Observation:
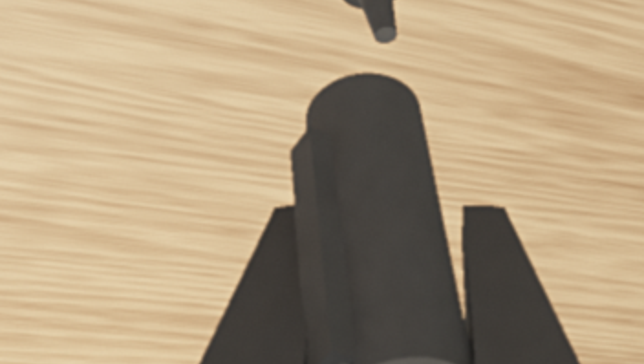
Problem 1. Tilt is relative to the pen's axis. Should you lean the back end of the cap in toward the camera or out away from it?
away

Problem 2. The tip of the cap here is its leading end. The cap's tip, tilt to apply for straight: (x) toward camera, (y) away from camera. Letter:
x

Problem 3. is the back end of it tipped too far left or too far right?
left

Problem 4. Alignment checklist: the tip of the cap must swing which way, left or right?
left

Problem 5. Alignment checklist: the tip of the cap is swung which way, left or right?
right

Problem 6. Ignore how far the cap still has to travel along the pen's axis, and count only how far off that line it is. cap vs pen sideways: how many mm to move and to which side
4.5 mm, right
